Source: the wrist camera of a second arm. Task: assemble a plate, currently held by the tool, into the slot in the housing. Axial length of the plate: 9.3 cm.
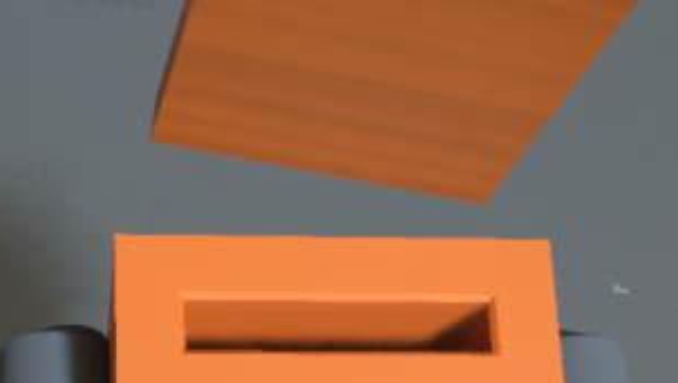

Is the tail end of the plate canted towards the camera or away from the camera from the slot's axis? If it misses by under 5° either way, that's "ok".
ok

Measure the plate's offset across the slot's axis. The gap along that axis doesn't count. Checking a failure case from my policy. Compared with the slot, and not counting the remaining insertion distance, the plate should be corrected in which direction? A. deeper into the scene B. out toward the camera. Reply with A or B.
B

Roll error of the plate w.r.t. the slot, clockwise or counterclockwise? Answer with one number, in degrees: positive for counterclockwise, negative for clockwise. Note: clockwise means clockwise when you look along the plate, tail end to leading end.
-8

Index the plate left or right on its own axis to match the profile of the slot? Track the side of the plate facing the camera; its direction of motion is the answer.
right

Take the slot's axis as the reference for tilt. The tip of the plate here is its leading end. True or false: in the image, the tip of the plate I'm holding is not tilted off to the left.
False

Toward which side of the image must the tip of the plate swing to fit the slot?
Right

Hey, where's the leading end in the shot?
(320, 154)

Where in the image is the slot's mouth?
(339, 323)

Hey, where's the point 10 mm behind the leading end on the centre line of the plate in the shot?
(383, 32)

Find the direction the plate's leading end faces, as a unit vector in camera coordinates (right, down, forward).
[-0.17, 0.28, 0.94]

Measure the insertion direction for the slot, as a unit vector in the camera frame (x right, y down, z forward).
[-0.07, 0.28, 0.96]

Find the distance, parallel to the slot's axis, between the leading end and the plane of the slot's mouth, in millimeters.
12.6 mm

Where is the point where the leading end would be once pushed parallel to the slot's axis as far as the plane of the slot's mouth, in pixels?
(284, 270)

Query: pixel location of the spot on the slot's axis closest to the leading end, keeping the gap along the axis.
(384, 215)
